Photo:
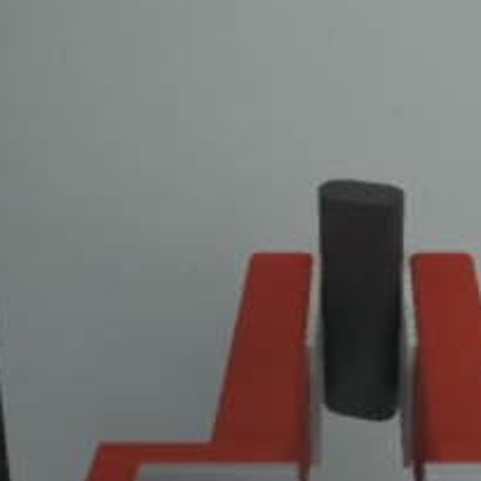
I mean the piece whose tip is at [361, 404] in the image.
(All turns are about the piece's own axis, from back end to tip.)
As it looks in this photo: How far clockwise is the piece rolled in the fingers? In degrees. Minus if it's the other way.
17
